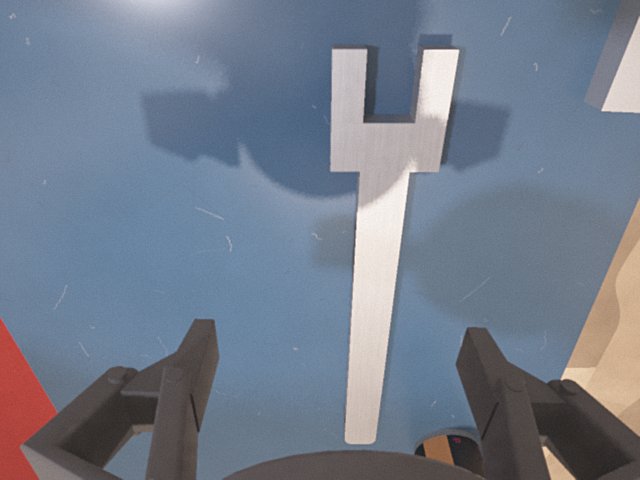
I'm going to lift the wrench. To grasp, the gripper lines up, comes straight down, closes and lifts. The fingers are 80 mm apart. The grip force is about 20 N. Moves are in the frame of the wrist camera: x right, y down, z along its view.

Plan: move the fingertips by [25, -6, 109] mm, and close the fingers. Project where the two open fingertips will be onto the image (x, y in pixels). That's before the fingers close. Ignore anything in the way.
[305, 284] and [441, 289]

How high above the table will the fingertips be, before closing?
8 mm

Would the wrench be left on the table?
No

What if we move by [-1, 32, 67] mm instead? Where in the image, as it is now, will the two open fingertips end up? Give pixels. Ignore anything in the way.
[247, 372] and [412, 377]

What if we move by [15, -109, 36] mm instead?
[274, 52] and [468, 60]

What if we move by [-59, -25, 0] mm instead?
[37, 261] and [282, 269]
